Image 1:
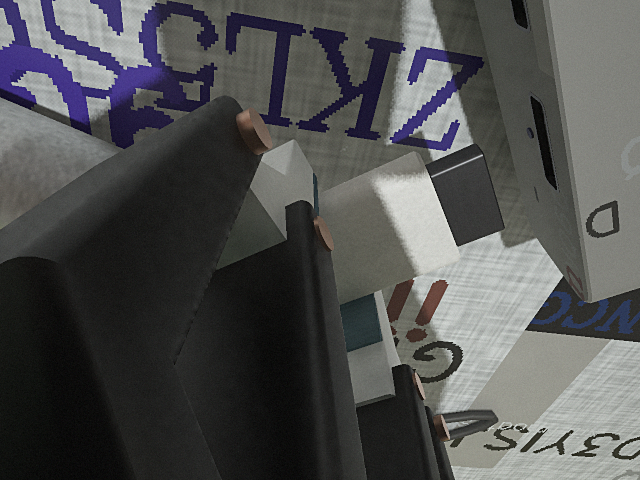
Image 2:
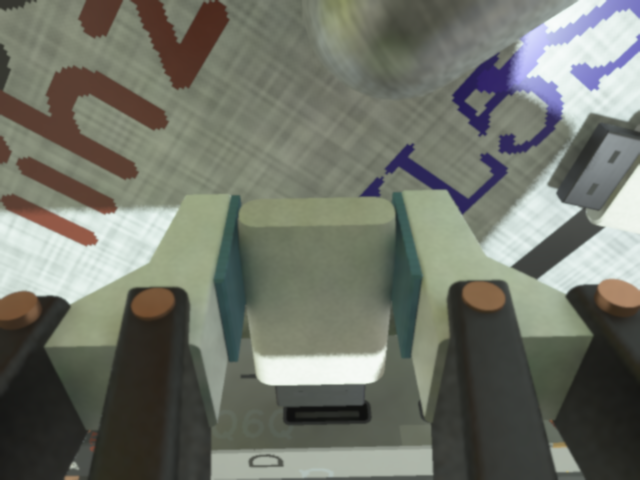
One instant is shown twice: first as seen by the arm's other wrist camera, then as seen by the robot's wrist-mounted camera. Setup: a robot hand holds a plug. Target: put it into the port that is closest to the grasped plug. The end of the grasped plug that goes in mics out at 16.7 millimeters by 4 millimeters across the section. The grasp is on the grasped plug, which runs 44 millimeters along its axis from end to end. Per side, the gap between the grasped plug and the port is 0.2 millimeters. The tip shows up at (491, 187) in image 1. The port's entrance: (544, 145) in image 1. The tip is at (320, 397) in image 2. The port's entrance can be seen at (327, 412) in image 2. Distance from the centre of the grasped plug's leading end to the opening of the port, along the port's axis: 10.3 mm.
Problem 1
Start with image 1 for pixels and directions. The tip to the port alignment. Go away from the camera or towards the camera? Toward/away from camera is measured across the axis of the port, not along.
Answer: away

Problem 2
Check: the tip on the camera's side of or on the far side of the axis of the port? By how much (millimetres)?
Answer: camera's side, 2.1 mm

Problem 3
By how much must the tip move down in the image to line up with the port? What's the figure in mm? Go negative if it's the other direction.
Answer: -3.2
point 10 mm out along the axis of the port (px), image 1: (483, 170)
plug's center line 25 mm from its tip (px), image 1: (353, 243)
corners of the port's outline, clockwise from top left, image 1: (529, 94), (542, 104), (558, 192), (546, 179)
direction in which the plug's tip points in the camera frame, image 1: [0.89, -0.37, -0.27]
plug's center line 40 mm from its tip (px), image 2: (317, 231)
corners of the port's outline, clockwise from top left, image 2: (286, 403), (367, 402), (369, 420), (285, 422)
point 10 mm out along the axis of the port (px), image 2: (326, 382)
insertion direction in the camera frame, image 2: [0.01, 0.79, 0.62]
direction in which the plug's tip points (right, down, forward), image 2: [0.01, 0.79, 0.62]
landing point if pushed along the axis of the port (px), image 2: (321, 427)
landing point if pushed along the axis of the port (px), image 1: (555, 161)
